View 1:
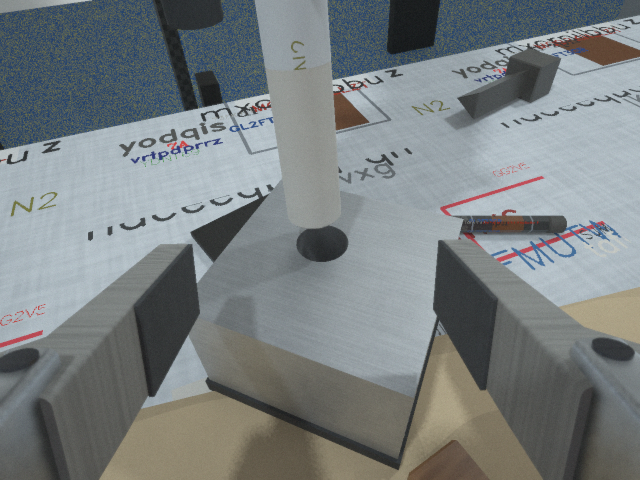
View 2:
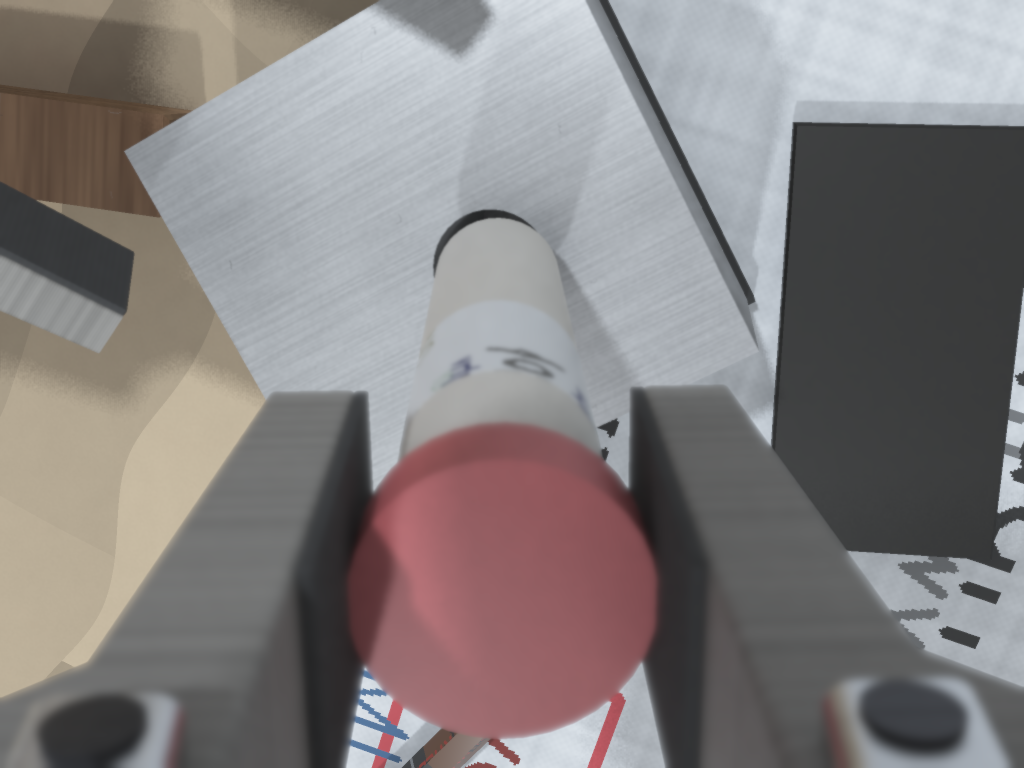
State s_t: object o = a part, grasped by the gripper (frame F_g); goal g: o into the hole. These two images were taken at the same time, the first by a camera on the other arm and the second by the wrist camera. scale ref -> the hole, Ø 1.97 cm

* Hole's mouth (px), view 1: [322, 242]
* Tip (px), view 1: [314, 215]
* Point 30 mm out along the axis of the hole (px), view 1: [318, 177]
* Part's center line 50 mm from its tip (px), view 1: [298, 69]
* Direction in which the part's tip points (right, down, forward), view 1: [0.09, 0.82, 0.57]
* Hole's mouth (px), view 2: [491, 269]
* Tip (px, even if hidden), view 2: [497, 277]
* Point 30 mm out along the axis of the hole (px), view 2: [457, 301]
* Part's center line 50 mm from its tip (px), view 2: [499, 376]
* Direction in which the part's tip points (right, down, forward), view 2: [-0.01, -0.31, 0.95]
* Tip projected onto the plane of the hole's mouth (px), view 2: [508, 266]
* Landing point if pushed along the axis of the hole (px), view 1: [316, 239]

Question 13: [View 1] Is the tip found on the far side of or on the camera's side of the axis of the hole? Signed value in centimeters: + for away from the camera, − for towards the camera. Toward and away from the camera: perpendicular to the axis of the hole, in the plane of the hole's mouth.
0.2

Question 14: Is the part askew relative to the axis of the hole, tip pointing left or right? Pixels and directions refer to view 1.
Right

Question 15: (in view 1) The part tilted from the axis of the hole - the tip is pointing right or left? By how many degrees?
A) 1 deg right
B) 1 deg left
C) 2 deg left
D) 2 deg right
D

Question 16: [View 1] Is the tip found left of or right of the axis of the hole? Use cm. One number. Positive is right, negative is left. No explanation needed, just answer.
-0.2

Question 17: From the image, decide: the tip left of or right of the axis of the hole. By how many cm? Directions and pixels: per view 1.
Left, 0.2 cm

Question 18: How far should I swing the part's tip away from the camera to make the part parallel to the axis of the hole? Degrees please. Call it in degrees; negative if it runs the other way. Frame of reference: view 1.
10

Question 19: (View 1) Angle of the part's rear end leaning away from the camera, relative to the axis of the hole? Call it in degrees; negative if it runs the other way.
10
